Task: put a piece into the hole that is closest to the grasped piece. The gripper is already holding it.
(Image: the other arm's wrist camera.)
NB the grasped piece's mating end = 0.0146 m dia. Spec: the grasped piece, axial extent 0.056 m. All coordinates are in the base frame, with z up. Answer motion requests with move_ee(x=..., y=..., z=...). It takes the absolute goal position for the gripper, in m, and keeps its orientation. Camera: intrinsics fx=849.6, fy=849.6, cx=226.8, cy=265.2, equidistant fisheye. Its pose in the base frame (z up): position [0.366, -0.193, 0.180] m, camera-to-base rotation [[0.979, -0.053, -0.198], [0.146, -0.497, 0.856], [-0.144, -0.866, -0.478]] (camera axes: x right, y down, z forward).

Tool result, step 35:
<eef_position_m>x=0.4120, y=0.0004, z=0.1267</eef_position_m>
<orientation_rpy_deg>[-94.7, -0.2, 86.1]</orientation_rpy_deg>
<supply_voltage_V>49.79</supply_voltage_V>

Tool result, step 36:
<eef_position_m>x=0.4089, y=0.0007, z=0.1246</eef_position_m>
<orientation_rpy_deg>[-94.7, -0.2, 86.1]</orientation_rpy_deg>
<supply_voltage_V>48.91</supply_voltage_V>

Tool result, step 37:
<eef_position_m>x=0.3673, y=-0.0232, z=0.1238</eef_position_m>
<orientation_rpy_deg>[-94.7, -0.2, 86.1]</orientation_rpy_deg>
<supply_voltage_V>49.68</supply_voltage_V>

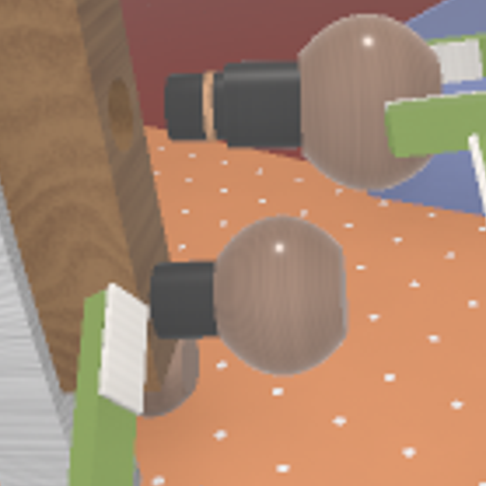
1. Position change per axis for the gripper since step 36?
x=-0.0416, y=-0.0239, z=-0.0008
